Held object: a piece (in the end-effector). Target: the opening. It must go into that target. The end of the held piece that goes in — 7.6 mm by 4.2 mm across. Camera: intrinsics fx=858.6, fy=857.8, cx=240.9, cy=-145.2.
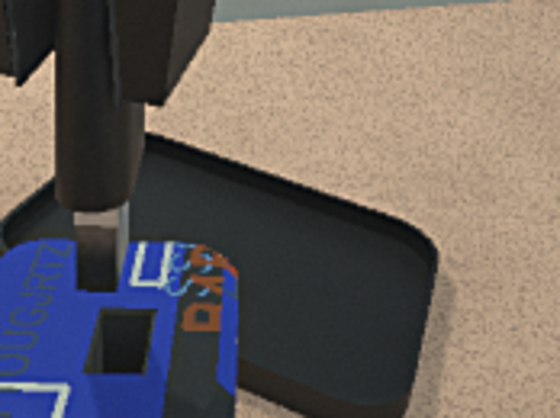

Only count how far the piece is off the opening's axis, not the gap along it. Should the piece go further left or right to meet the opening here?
right
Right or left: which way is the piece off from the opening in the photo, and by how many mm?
Left, 1.9 mm
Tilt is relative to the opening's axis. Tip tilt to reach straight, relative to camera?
3° toward the camera.
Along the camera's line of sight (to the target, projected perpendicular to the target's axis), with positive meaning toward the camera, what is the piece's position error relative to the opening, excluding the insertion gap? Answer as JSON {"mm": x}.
{"mm": -4.7}
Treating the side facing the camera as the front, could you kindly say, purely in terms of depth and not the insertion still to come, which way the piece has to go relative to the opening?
Toward the front
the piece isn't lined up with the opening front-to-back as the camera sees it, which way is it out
back, away from the camera
